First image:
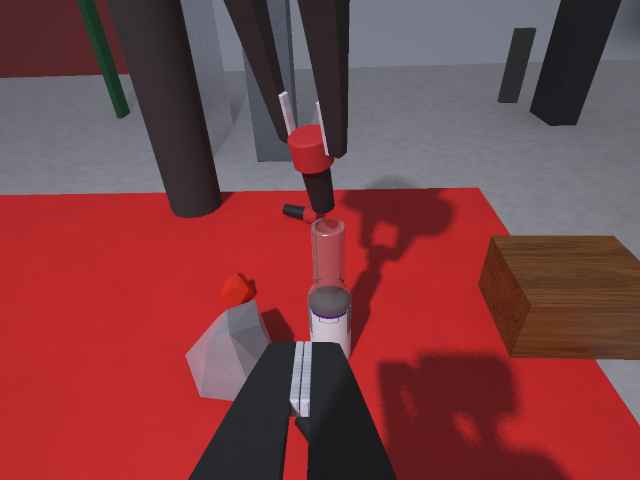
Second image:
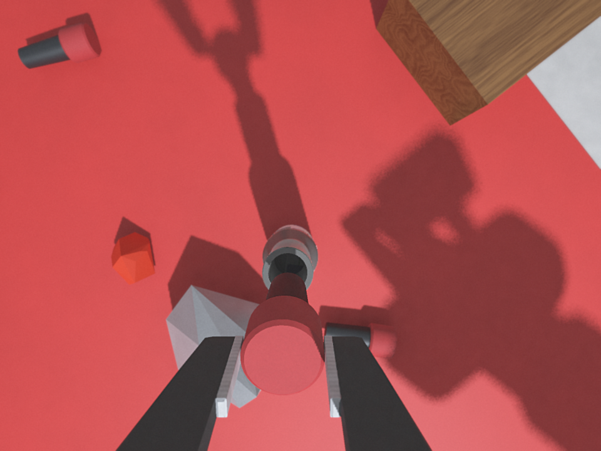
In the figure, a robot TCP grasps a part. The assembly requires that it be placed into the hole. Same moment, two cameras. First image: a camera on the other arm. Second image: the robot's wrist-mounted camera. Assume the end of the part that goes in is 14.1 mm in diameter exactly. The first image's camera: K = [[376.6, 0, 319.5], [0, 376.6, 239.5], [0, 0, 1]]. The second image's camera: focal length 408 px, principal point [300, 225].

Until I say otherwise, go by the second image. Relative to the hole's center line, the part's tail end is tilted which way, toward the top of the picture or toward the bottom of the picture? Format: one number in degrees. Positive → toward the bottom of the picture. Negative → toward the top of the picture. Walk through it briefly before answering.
Tip at [287, 289]
30 mm back along its center line: [284, 334]
If it were straight, that would be at [285, 312]
The difference has a component of 23.1 px toward the bottom of the picture
At about 3.84 px/mm, that's 23.1 / 3.84 = 6.0 mm
Its tail end leans asin(6.0 / 30) = 12° that way, so its tip points toward the top of the picture
=> 12
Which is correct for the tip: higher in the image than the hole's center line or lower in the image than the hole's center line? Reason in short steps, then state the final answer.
Tip at [287, 289], hole at [287, 272]
Gap along the axis ≈ 14.2 mm
Pushed straight in, it lands at [288, 282]
Its miss has a component of 9.6 px toward the bottom of the picture
Scale that way ≈ 2.72 px/mm
Offset = 9.6 / 2.72 = 3.5 mm
=> Lower
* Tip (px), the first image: [323, 206]
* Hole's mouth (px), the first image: [327, 225]
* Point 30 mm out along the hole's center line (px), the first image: [326, 176]
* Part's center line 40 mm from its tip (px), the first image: [309, 138]
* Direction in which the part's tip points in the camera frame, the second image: [0.00, -0.23, 0.97]
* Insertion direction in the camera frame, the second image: [-0.01, -0.03, 1.00]
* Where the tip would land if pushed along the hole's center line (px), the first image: [324, 228]
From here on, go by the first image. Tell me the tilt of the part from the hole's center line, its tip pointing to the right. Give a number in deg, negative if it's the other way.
8
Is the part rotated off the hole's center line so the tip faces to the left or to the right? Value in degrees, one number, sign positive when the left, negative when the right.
-8
